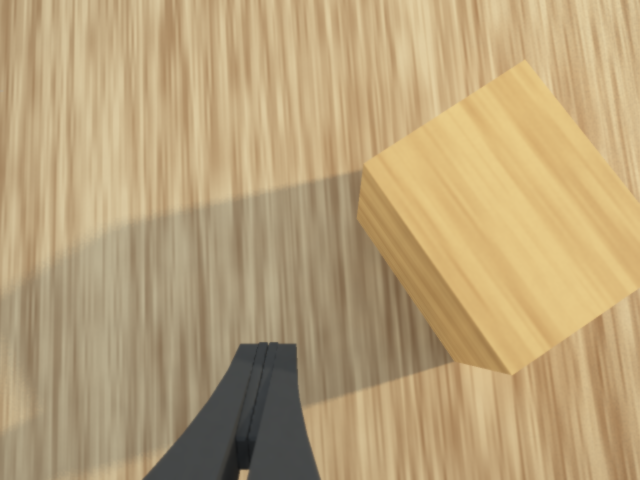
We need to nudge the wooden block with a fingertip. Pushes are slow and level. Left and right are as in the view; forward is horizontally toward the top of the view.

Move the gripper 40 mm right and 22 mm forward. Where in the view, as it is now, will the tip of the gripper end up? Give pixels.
[444, 258]

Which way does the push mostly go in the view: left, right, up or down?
right

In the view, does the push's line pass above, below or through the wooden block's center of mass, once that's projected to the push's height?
Through it

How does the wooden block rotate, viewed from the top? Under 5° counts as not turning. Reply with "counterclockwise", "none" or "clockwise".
none
